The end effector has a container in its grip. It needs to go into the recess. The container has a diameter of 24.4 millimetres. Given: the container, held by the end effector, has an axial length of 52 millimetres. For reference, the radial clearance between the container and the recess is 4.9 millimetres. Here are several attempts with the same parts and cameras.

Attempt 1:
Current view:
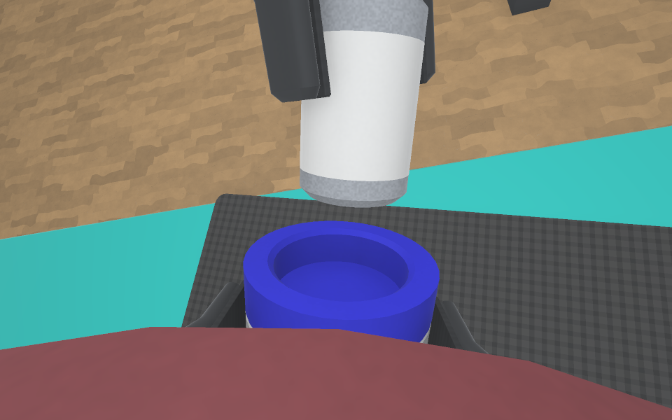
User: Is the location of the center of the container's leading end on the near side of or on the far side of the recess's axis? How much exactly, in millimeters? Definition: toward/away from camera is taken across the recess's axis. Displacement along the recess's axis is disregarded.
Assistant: 2.0 mm to the near side
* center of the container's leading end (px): (352, 194)
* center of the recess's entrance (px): (341, 257)

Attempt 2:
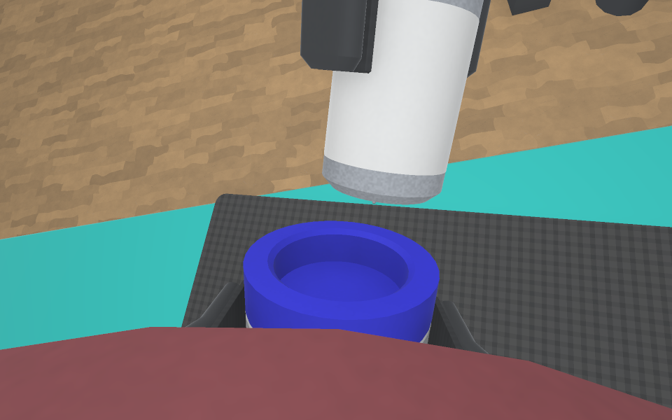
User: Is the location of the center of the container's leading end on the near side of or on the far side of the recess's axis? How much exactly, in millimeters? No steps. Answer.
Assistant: 8.8 mm to the near side
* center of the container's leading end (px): (379, 189)
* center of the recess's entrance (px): (341, 257)

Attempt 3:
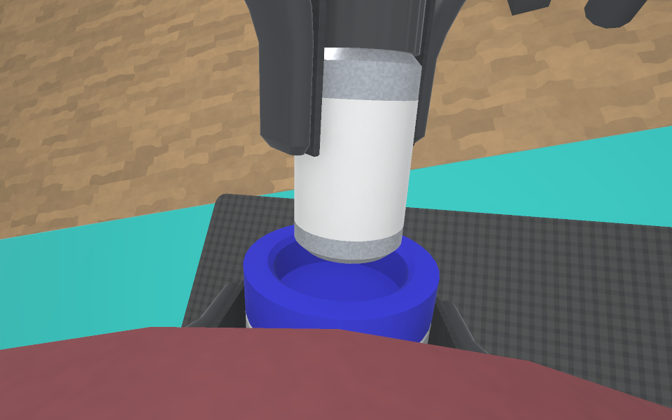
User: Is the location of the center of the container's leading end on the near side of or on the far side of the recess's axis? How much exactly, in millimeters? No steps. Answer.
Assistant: 6.0 mm to the near side
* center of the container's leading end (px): (347, 242)
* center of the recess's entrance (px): (341, 257)

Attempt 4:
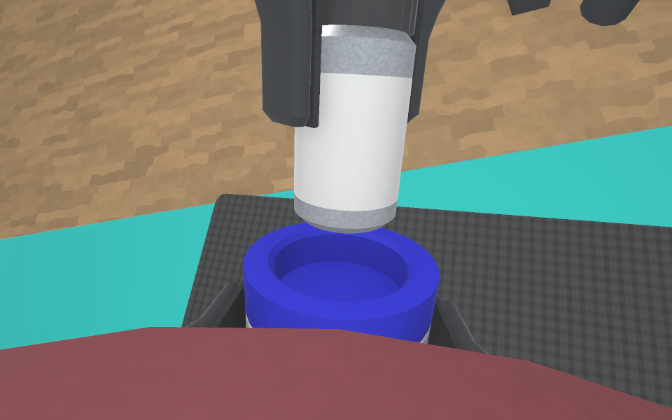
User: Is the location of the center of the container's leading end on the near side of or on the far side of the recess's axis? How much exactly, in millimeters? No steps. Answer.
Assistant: 0.0 mm
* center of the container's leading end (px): (344, 215)
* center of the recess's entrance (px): (341, 257)

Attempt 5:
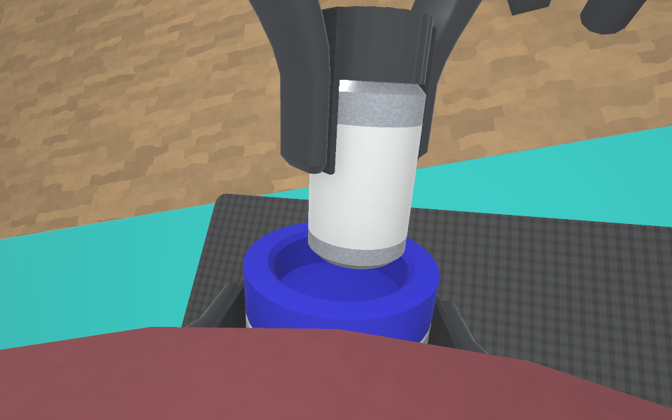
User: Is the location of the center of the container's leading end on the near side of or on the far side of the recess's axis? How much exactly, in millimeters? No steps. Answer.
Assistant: 0.9 mm to the far side
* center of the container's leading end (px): (355, 248)
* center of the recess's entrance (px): (341, 257)

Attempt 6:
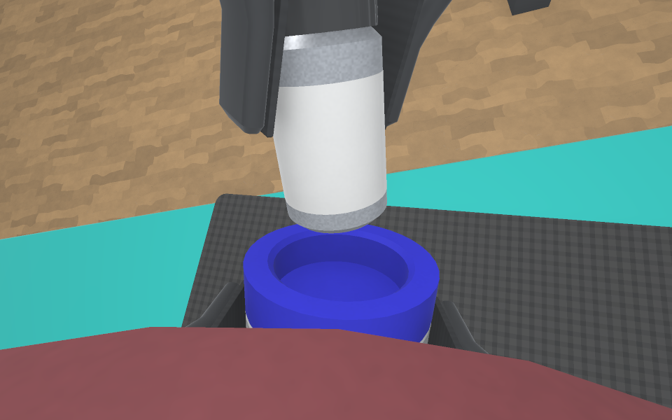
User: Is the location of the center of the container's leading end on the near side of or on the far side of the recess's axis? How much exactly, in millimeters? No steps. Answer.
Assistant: 2.2 mm to the far side
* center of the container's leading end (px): (337, 211)
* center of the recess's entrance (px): (341, 257)

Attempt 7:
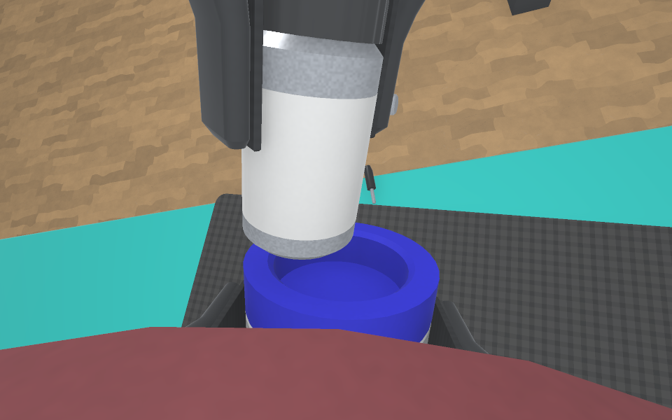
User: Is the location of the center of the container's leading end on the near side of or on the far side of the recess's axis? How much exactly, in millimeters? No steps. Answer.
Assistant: 7.0 mm to the near side
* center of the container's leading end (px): (298, 232)
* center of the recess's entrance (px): (341, 257)

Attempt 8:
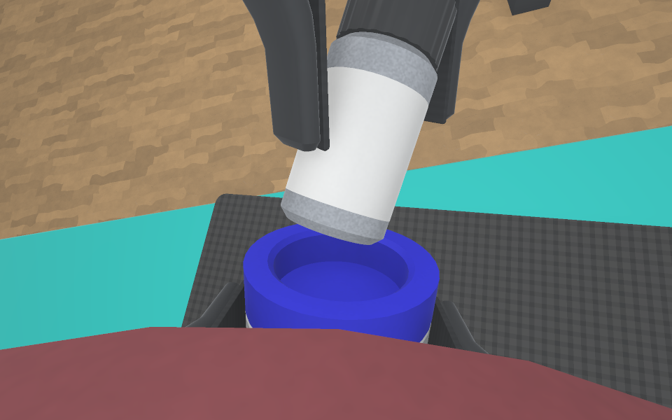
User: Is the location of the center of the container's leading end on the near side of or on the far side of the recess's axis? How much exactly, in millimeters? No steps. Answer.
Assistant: 6.3 mm to the near side
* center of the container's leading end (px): (329, 229)
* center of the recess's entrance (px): (341, 257)
